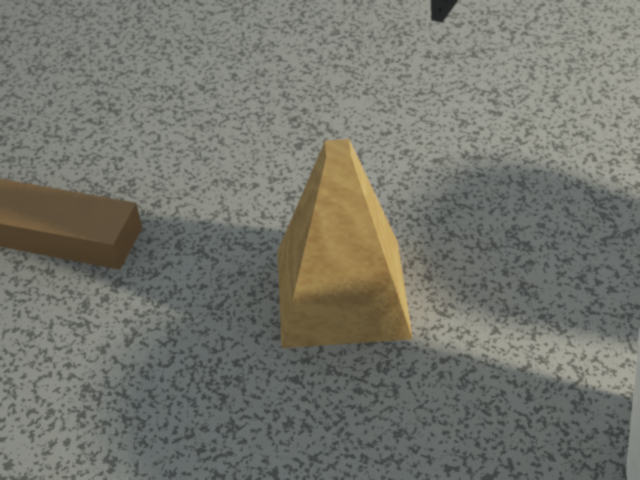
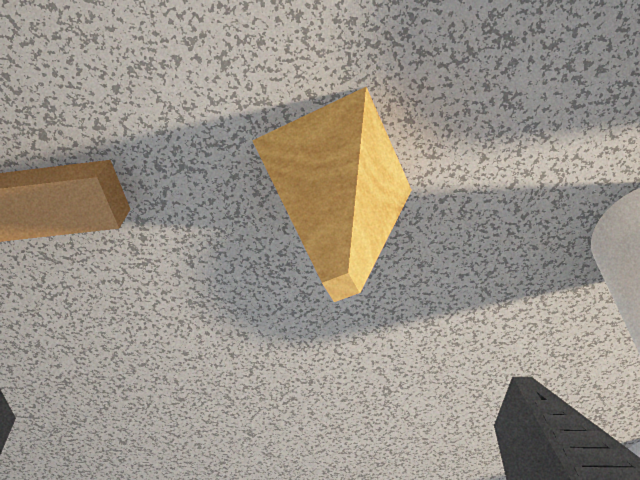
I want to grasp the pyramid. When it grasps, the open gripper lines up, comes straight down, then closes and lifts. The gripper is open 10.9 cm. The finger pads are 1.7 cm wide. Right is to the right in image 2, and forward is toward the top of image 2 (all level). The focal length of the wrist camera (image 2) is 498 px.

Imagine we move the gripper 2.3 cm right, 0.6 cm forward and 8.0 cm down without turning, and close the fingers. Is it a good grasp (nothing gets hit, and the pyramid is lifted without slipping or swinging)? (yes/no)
no
